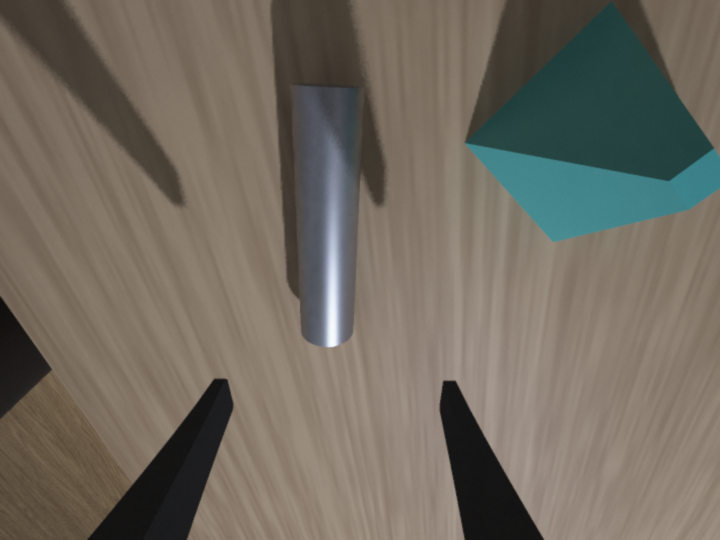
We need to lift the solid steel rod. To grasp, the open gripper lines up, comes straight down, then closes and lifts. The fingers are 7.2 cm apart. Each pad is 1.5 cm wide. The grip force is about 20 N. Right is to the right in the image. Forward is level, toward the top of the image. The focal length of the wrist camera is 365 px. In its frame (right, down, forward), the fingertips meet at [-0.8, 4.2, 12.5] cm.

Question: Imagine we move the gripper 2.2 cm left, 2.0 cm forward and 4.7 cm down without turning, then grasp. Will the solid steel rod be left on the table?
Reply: No.

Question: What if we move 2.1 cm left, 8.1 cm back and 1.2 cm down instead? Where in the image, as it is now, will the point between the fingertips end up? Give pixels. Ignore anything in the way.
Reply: [299, 492]

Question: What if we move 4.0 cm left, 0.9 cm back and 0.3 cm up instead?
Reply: [221, 416]

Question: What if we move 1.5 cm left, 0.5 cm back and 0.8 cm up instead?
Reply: [287, 420]

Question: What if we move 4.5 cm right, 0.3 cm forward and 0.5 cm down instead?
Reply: [465, 376]

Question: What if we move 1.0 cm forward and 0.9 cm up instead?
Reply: [332, 391]

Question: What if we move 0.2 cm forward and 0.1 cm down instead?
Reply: [335, 387]

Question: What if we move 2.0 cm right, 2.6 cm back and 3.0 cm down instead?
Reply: [387, 382]

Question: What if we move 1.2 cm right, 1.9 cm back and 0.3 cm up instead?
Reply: [369, 436]
